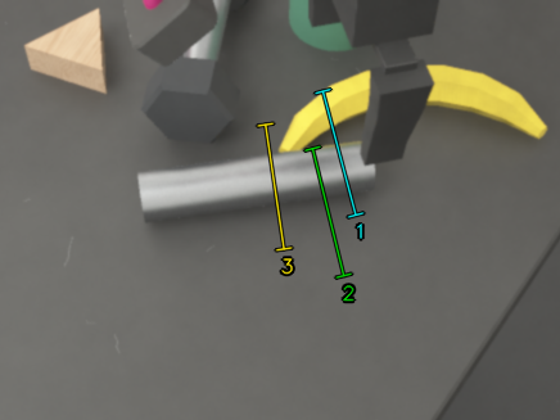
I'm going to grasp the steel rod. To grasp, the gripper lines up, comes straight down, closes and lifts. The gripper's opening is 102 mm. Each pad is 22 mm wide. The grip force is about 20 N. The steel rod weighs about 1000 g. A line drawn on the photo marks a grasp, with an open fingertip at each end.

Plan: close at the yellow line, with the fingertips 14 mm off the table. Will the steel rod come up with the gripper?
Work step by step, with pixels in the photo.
Open fingertips: (265, 124) and (284, 249)
Way in: clear.
The fingers overlap it by 19 mm from their tips.
Width at the pads: 33 mm
Once gripped, the pads press on it head-on.
Weight: about 1000 g
Center of mass: (256, 181), 12 mm horizontally from the middle of where it's gripped
The pads can hold that.
Answer: Yes
